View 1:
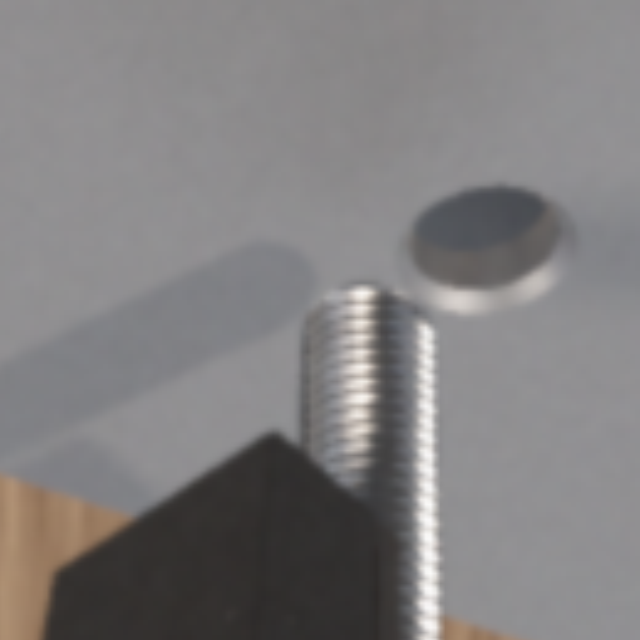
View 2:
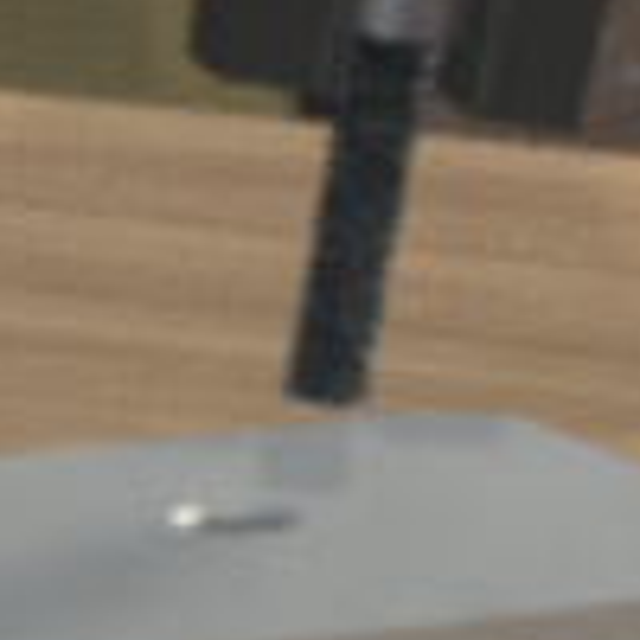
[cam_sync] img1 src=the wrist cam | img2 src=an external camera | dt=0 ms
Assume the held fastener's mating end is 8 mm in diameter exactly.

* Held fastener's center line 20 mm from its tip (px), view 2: (365, 171)
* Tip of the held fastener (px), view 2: (322, 404)
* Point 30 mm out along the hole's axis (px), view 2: (236, 164)
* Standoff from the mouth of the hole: 8.6 mm
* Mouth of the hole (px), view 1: (487, 250)
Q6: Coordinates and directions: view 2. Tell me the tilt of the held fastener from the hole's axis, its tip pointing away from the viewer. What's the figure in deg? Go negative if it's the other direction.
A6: -2
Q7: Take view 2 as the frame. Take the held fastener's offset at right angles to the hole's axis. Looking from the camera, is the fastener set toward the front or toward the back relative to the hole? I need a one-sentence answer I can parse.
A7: It is set toward the back.
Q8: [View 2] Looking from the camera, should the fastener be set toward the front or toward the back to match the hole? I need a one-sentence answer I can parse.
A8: It should be set toward the front.
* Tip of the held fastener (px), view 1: (368, 330)
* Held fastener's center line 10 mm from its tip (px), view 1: (367, 447)
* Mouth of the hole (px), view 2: (237, 518)
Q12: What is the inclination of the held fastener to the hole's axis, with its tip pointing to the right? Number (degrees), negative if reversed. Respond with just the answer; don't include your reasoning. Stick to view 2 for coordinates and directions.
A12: -11
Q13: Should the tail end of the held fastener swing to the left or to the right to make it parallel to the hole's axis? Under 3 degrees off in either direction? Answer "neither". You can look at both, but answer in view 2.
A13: Left
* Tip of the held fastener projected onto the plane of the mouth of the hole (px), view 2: (322, 503)
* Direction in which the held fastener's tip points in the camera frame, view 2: [-0.17, 0.96, 0.21]
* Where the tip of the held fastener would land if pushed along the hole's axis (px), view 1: (351, 224)
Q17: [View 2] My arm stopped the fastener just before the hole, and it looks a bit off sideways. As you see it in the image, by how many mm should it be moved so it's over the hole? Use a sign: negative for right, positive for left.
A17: +7.1 mm
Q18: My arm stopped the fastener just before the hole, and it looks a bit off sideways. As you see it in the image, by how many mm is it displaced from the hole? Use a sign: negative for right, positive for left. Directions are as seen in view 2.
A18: -7.1 mm
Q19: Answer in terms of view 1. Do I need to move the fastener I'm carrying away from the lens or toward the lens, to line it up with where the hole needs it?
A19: I need to move it away from the lens.
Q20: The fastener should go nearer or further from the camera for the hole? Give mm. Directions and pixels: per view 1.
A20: Further, 4.5 mm.
